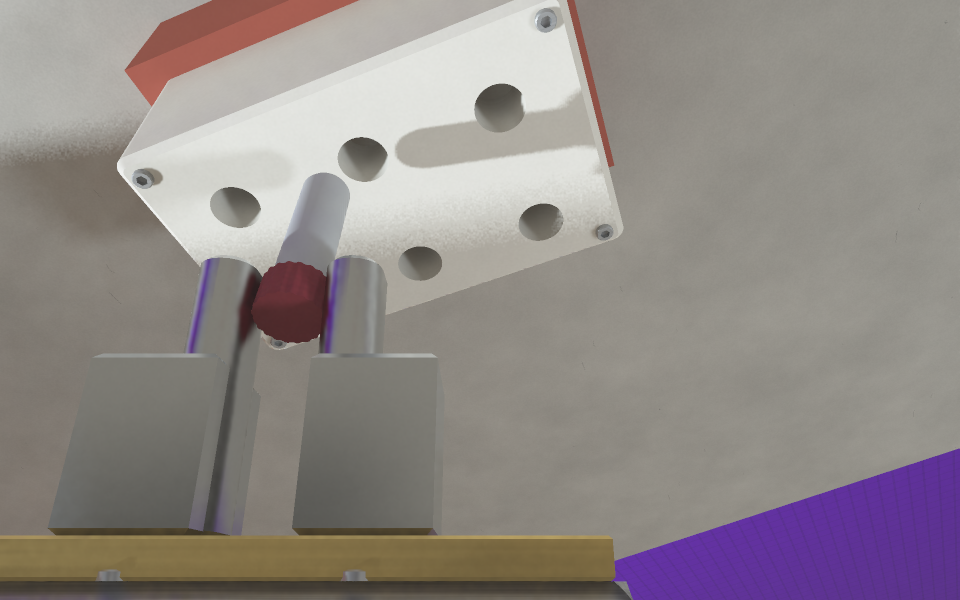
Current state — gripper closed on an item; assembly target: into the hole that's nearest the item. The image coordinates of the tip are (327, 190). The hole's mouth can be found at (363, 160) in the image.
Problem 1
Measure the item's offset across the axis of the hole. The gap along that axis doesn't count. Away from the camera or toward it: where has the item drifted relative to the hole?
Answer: Away from it

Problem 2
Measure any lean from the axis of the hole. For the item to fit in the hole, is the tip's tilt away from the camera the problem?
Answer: No

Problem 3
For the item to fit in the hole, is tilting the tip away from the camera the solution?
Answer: Yes

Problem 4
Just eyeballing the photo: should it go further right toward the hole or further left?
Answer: It should go further right.

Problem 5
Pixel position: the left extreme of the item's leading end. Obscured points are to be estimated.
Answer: (305, 186)

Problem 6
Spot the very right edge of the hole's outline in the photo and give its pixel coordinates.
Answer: (388, 163)

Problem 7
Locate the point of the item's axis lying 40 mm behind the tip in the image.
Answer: (289, 316)

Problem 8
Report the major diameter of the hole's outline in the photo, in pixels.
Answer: 51 px

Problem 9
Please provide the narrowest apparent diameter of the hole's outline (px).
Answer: 44 px

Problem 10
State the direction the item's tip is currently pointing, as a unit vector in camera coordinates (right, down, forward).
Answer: [0.00, -0.69, 0.73]

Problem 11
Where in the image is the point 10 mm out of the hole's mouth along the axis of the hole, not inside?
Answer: (361, 182)

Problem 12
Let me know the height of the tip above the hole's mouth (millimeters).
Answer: 12.2 mm

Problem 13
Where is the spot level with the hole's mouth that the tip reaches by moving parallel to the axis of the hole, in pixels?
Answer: (331, 163)

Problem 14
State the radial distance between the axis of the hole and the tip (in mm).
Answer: 7.7 mm
